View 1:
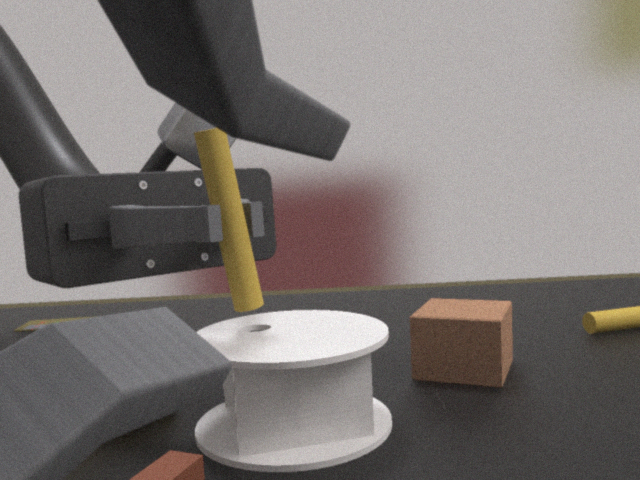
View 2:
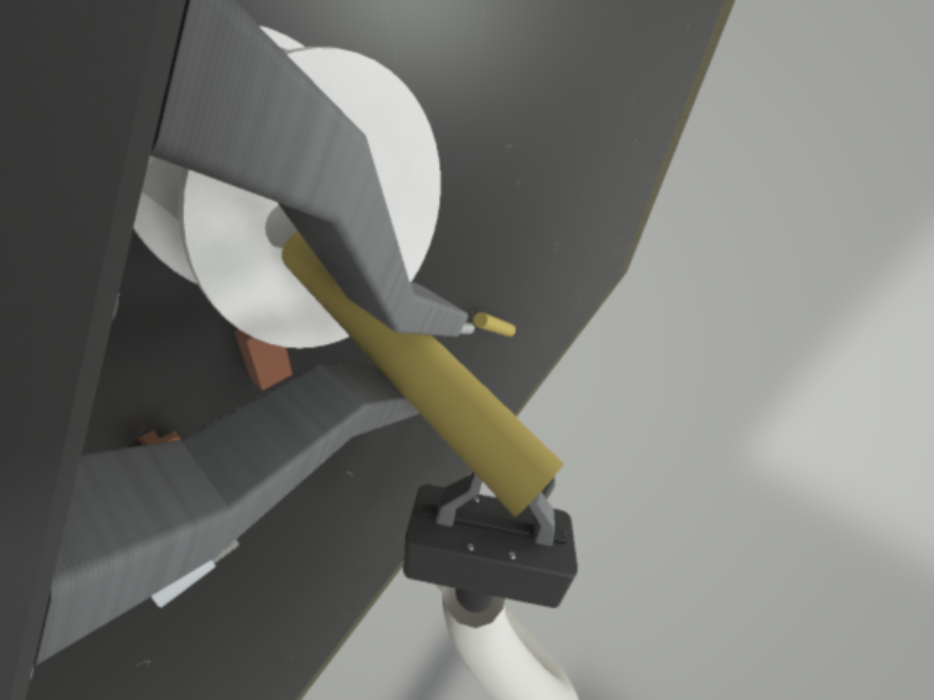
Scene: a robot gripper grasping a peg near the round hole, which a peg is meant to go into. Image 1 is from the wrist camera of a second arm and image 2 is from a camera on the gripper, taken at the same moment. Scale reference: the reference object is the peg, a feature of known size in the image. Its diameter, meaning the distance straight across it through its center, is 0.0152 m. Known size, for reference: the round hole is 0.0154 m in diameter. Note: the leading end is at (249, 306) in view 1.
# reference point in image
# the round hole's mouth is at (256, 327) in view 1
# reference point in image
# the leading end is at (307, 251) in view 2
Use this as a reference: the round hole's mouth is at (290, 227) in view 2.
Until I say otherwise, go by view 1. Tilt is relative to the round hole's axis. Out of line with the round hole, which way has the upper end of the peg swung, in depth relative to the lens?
Toward the lens
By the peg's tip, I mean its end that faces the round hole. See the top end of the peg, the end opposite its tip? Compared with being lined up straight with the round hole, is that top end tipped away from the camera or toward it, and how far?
Toward the camera, 6 degrees.
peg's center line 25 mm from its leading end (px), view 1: (238, 259)
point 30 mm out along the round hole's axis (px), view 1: (252, 270)
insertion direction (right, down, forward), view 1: [0.05, 0.99, 0.10]
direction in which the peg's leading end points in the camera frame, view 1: [0.19, 0.96, 0.21]
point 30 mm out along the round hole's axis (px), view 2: (353, 267)
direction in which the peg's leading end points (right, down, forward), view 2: [-0.69, -0.65, 0.34]
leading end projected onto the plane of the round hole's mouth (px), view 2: (283, 235)
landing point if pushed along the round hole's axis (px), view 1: (250, 328)
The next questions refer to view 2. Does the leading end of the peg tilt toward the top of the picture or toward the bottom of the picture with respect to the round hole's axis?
up
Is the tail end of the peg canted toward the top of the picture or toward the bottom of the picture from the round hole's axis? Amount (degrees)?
down, 10 deg
